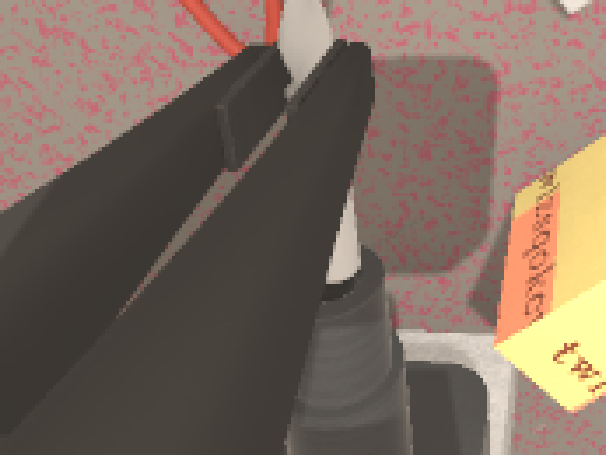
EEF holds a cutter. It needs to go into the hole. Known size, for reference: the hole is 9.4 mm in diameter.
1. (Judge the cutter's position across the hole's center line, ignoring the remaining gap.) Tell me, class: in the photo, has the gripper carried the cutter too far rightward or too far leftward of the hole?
It has carried it too far rightward.

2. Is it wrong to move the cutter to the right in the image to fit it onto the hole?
Yes

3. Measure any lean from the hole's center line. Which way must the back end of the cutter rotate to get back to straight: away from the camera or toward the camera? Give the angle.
Toward the camera, 7°

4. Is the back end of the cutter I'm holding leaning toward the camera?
No.

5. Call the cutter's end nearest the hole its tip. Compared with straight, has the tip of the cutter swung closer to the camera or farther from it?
closer
